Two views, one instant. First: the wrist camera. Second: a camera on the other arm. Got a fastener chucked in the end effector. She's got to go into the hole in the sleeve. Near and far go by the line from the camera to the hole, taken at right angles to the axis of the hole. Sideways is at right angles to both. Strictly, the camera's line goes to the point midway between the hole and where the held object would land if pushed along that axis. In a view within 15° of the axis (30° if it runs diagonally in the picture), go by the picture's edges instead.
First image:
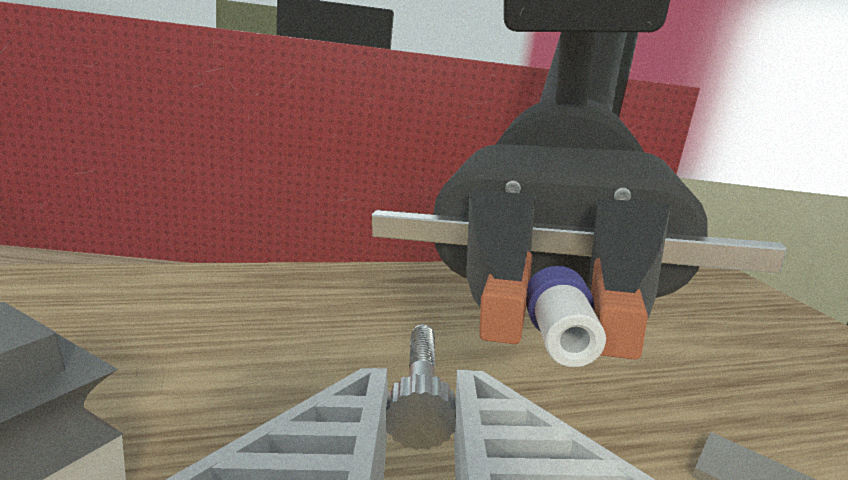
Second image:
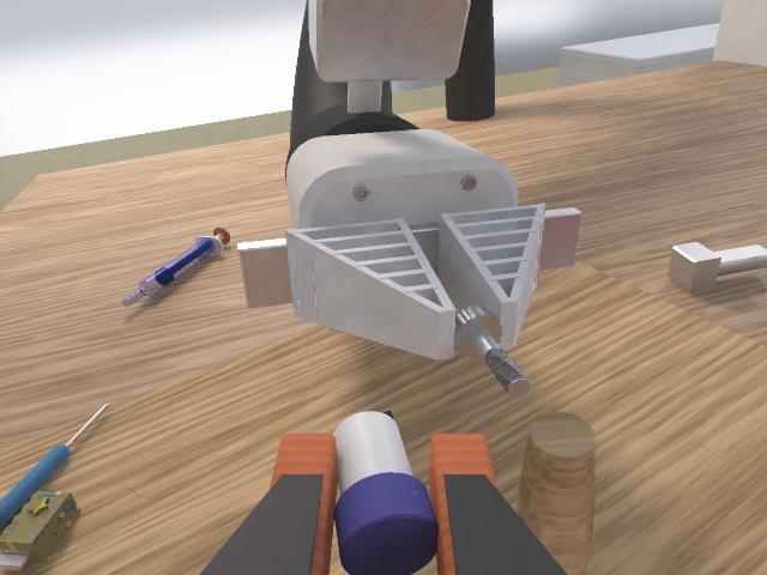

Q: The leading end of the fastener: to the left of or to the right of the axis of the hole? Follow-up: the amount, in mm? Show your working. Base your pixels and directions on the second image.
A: Tip at (519, 389), hole at (365, 435)
Gap along the axis ≈ 3.5 mm
Pushed straight in, it lands at (527, 400)
Its miss has a component of 162.3 px to the right
Scale that way ≈ 5.2 px/mm
Offset = 162.3 / 5.2 = 31.2 mm
Answer: right, 31.2 mm
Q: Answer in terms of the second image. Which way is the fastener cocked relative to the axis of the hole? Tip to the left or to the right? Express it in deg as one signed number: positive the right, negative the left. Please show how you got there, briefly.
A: Tip at (519, 389)
20 mm back along its center line: (480, 338)
If it were straight, that would be at (483, 333)
The difference has a component of 4.6 px to the left
At about 4.27 px/mm, that's 4.6 / 4.27 = 1.1 mm
Its back end leans asin(1.1 / 20) = 3° that way, so its tip points to the right
Answer: 3
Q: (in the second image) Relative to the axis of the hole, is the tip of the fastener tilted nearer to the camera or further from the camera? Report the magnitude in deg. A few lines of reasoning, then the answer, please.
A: Tip at (519, 389)
20 mm back along its center line: (480, 338)
If it were straight, that would be at (483, 333)
The difference has a component of 3.5 px further from the camera
At about 3.29 px/mm, that's 3.5 / 3.29 = 1.1 mm
Its back end leans asin(1.1 / 20) = 3° that way, so its tip points nearer to the camera
Answer: nearer, 3°
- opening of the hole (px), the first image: (576, 342)
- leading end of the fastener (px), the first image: (422, 334)
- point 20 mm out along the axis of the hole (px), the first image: (600, 399)
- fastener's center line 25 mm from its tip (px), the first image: (420, 419)
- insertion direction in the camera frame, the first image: [0.03, -0.33, 0.94]
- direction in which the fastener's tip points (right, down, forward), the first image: [0.00, -0.39, 0.92]
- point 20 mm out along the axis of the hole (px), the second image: (349, 369)
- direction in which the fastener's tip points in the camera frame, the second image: [0.23, 0.42, -0.88]
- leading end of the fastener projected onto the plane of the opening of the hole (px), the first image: (423, 326)
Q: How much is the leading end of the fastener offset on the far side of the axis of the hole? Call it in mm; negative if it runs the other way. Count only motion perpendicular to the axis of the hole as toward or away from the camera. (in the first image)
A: -9.6
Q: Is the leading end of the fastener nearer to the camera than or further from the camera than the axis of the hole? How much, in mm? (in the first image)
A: nearer, 9.6 mm
